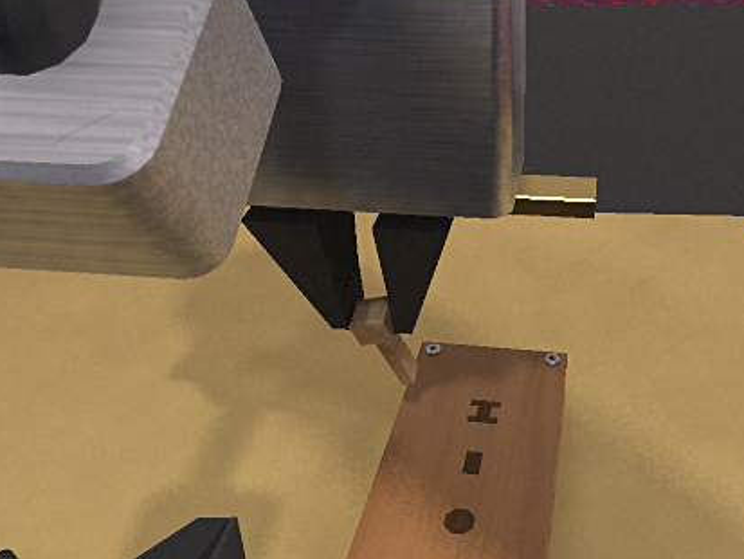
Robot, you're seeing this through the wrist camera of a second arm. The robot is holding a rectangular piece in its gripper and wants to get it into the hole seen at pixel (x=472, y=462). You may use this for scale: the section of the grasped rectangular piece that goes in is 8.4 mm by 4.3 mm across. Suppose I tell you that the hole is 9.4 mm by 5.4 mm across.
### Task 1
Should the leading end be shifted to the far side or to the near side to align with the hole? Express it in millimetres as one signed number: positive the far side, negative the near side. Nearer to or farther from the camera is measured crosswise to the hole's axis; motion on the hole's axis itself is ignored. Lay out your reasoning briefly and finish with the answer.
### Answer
Leading end at (411, 375), hole at (472, 462)
Gap along the axis ≈ 14.2 mm
Pushed straight in, it lands at (414, 405)
Its miss has a component of 63.1 px to the far side
Scale that way ≈ 2.17 px/mm
Offset = 63.1 / 2.17 = 29.1 mm
Final answer: -29.1
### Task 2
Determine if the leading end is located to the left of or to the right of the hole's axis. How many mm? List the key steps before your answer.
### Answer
Leading end at (411, 375), hole at (472, 462)
Gap along the axis ≈ 14.2 mm
Pushed straight in, it lands at (414, 405)
Its miss has a component of 52.0 px left
Scale that way ≈ 2.96 px/mm
Offset = 52.0 / 2.96 = 17.6 mm
Final answer: 17.6 mm left
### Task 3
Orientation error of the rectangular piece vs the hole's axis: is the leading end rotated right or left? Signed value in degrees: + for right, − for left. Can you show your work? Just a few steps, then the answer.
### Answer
Leading end at (411, 375)
30 mm back along its center line: (373, 316)
If it were straight, that would be at (402, 305)
The difference has a component of 29.8 px left
At about 3.22 px/mm, that's 29.8 / 3.22 = 9.3 mm
Its back end leans asin(9.3 / 30) = 18° that way, so its leading end points right
Final answer: 18
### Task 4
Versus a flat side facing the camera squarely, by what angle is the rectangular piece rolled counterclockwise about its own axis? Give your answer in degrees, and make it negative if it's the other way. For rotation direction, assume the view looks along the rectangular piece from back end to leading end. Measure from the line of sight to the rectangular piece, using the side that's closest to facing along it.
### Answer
-35
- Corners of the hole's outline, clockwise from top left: (467, 450), (483, 452), (478, 474), (461, 472)
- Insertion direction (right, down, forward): [0.01, 0.77, 0.63]
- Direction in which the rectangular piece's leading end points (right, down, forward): [0.30, 0.66, 0.69]
